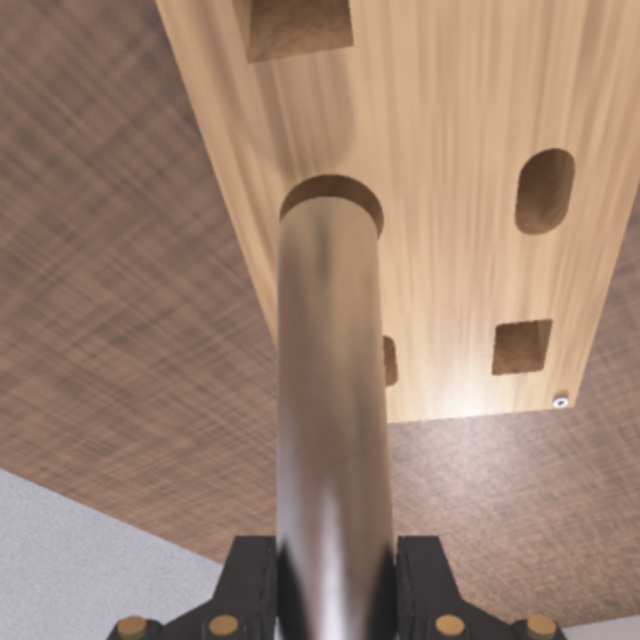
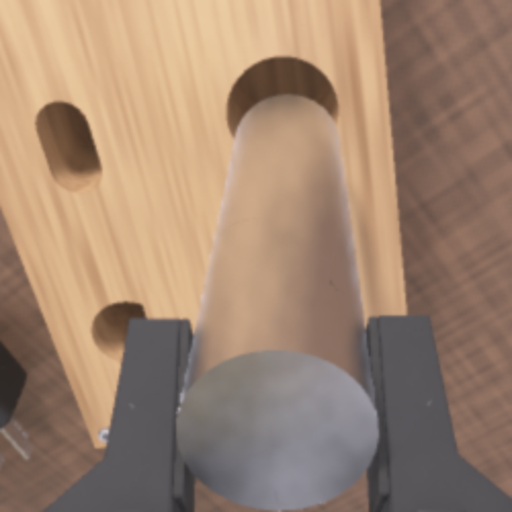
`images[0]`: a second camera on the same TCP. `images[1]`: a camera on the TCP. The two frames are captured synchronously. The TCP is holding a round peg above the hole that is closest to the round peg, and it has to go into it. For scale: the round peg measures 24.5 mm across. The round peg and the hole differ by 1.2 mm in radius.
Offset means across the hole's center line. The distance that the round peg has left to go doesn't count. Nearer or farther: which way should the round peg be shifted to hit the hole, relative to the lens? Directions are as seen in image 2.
Nearer

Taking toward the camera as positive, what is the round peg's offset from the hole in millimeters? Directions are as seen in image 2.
-4.4 mm

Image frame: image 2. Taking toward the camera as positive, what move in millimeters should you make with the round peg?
4.4 mm

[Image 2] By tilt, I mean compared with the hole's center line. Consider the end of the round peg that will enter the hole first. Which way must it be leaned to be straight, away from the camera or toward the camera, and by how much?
Toward the camera, 3°

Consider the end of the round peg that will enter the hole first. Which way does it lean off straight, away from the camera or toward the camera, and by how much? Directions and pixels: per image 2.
Away from the camera, 3°

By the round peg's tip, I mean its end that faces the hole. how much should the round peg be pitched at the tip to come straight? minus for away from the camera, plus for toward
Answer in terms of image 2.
+3°

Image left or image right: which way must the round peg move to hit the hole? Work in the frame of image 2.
Image left

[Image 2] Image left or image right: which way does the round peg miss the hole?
Image right

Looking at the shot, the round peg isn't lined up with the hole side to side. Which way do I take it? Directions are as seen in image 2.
Left
